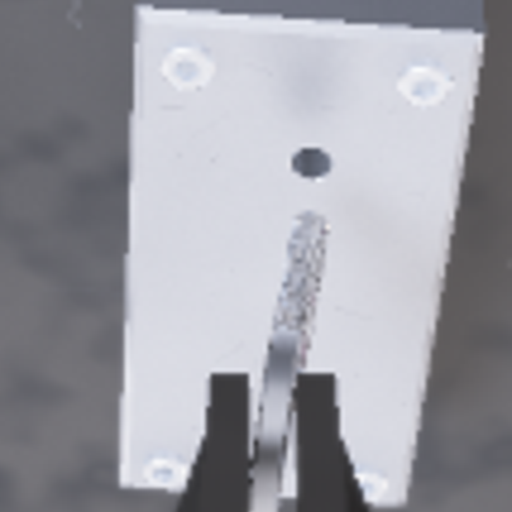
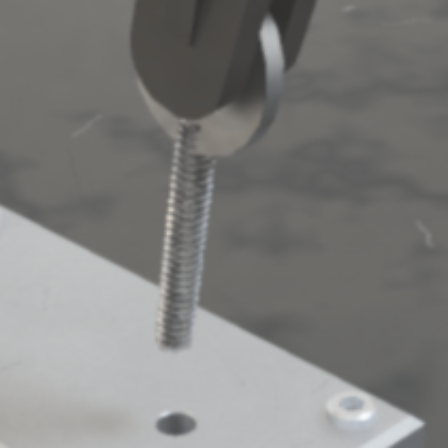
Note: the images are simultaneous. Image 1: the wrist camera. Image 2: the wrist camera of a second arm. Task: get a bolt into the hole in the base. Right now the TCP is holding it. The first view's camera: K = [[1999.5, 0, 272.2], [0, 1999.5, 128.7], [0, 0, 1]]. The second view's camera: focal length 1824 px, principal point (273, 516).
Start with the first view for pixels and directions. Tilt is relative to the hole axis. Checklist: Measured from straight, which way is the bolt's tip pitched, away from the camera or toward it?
The tip is pitched 5.4° away from the camera.
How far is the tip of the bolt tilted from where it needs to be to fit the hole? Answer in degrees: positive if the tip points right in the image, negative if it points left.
+5.4°
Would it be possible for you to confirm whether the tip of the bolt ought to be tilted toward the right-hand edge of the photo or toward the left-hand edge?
It ought to be tilted toward the left-hand edge.
